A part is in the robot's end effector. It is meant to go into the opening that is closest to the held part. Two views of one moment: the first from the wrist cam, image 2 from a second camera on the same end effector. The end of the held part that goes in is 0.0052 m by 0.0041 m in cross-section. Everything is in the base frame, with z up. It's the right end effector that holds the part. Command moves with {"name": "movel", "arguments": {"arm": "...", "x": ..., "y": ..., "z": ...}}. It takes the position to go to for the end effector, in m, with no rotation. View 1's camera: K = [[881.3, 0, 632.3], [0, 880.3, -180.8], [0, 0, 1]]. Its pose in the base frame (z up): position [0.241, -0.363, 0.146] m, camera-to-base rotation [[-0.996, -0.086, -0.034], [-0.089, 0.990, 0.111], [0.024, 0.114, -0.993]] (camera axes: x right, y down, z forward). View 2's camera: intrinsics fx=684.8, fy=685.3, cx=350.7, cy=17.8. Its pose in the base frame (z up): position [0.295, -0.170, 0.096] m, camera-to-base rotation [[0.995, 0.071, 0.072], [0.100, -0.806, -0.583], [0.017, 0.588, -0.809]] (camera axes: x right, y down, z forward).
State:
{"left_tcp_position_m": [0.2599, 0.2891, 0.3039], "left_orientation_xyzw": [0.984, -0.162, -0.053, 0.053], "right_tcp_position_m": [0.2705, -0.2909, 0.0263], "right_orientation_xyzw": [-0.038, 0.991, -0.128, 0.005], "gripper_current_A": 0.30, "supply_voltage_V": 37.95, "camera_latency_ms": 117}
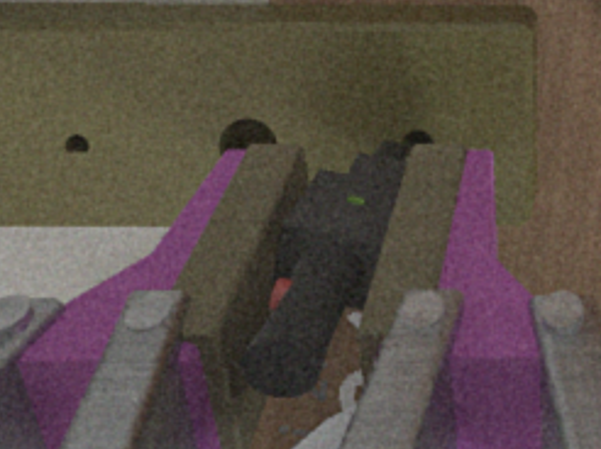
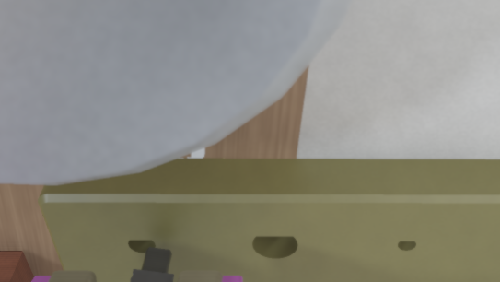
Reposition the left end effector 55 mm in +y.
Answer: {"name": "movel", "arguments": {"arm": "left", "x": 0.2599, "y": 0.3441, "z": 0.3039}}
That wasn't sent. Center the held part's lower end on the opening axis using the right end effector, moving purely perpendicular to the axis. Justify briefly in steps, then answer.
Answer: Now at [0.2705, -0.2909, 0.0263]
Move by [-0.0039, -0.0007, 0.0000]
x: 0.2705 - 0.0039 = 0.2666
y: -0.2909 - 0.0007 = -0.2916
z: 0.0263 + 0.0000 = 0.0263
So: {"name": "movel", "arguments": {"arm": "right", "x": 0.2666, "y": -0.2916, "z": 0.0263}}
